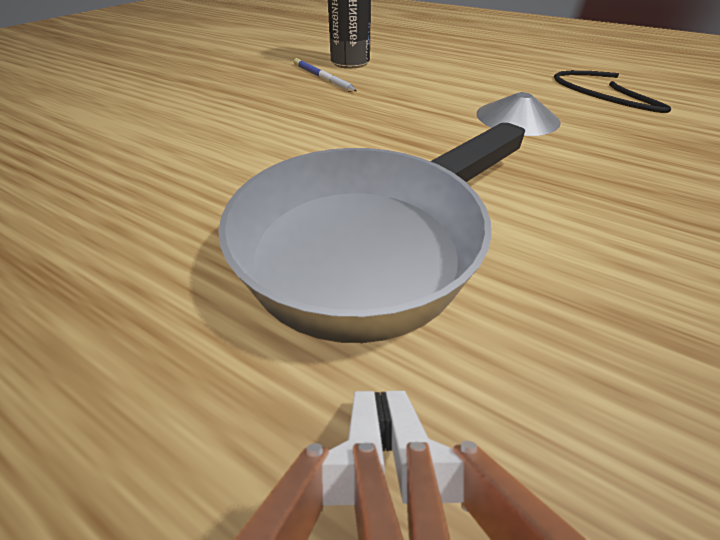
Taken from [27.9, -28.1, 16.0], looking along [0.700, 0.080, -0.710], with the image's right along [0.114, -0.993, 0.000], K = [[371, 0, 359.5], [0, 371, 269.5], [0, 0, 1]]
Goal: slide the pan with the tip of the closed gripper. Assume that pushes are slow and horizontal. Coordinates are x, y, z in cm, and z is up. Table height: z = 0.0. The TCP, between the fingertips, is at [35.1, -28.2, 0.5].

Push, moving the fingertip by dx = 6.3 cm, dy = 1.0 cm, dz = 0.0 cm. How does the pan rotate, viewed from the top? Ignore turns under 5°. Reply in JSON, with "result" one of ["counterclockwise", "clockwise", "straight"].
{"result": "straight"}

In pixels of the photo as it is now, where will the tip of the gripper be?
[371, 294]

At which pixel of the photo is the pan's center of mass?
[365, 236]

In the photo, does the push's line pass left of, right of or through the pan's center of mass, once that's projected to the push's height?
Through it
